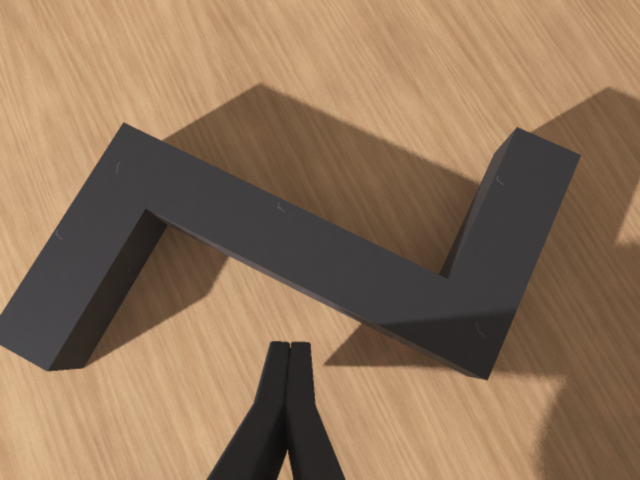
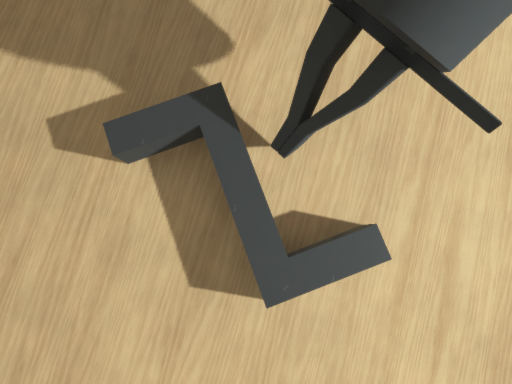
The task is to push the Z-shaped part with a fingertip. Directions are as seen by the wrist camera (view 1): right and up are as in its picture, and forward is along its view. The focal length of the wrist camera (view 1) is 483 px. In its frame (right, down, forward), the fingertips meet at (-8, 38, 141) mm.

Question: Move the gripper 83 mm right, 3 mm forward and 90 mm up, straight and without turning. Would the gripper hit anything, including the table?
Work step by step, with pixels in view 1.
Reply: Path of the gripper's tip: (291, 369) to (569, 65)
Height above the table: 16 mm to 32 mm
After 19 mm, a finger hits the Z-shaped part at (356, 313).
Answer: Yes

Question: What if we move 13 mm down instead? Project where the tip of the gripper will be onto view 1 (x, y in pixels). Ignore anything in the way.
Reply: (291, 413)
